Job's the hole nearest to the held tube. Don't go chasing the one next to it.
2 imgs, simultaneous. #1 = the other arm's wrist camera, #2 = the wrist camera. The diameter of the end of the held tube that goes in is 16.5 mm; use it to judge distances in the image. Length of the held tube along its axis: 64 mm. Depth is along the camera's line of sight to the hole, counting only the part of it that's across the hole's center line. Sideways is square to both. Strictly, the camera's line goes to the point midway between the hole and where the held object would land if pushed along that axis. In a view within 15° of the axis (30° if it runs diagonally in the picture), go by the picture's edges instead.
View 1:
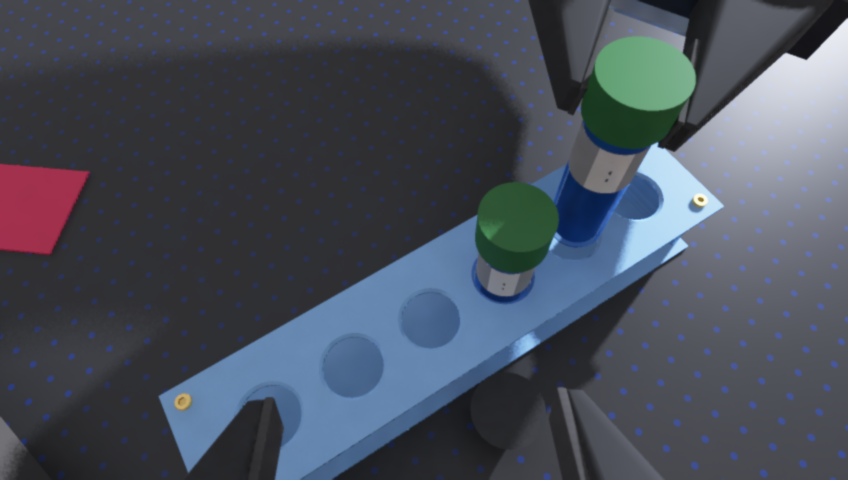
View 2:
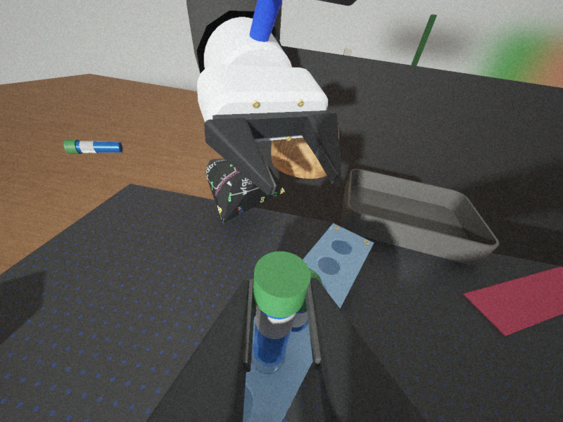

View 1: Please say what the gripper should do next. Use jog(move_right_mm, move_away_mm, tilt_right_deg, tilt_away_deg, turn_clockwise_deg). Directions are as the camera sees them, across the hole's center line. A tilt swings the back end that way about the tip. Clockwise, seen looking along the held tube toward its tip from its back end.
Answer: jog(0.2, -0.1, 0, 0, 0)
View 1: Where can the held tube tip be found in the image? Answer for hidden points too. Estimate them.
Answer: (573, 224)
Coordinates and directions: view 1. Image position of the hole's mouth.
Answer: (570, 233)
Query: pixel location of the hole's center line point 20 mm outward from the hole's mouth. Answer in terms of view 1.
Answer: (585, 200)
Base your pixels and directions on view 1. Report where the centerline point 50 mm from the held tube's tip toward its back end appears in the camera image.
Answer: (623, 118)
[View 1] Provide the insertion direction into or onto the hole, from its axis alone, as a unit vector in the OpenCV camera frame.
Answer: [0.03, 0.46, 0.89]
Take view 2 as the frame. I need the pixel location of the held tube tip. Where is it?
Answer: (269, 349)
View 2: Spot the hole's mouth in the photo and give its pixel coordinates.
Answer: (268, 353)
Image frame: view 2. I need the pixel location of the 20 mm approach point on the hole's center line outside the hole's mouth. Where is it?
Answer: (271, 336)
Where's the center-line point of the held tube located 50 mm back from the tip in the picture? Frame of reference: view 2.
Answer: (278, 295)
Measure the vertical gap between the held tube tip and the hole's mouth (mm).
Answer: 5.5 mm
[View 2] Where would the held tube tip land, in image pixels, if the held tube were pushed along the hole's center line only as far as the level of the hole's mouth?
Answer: (268, 353)
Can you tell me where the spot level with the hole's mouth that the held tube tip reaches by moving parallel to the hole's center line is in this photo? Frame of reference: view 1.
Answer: (570, 233)
